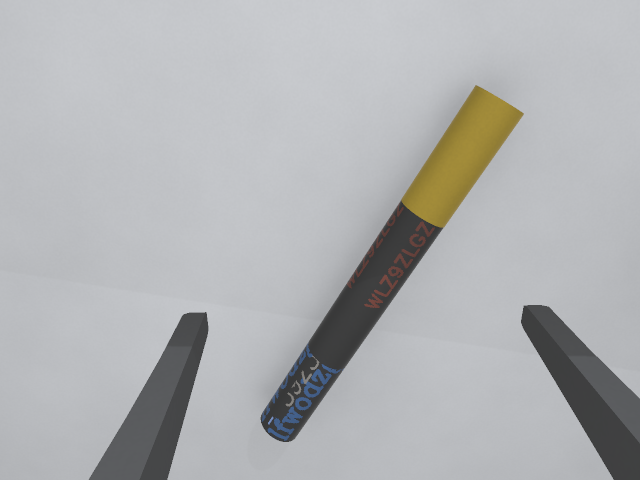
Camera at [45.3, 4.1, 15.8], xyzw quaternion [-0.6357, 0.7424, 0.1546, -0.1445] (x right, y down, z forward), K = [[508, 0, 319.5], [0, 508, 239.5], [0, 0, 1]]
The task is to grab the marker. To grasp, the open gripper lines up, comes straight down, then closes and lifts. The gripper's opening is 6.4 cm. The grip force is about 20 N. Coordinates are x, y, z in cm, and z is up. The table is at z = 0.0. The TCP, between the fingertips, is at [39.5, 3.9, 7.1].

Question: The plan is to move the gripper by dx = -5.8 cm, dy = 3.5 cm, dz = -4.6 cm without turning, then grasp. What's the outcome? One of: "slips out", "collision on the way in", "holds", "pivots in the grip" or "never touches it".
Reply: never touches it

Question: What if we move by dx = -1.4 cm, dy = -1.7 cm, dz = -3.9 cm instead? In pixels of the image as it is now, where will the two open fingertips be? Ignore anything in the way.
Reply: [304, 275] and [530, 270]

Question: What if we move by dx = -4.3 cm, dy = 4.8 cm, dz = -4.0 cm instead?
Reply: [112, 385] and [317, 380]

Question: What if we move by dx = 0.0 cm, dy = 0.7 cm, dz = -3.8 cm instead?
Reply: [207, 246] and [443, 241]
